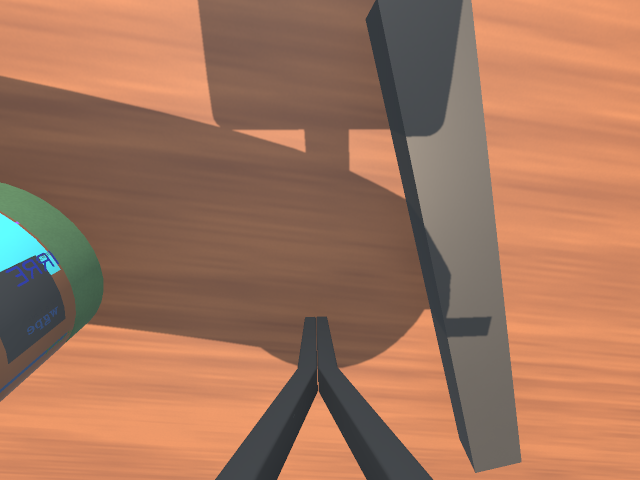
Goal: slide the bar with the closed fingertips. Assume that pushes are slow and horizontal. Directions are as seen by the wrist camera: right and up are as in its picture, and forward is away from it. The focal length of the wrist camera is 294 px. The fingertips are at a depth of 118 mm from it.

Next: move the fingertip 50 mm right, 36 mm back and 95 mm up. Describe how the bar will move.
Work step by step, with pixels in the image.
The push goes from [316, 328] to [495, 25].
In the image, it goes mostly up.
The center of mass is at [461, 292].
The push's line passes left of the center of mass.
Pushing up, left of the center of mass, turns it clockwise.
Answer: It slides, and turns clockwise by about 15° (seen from above).

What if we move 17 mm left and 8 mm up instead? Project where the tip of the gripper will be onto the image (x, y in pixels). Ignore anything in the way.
[274, 309]

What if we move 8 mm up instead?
[316, 307]
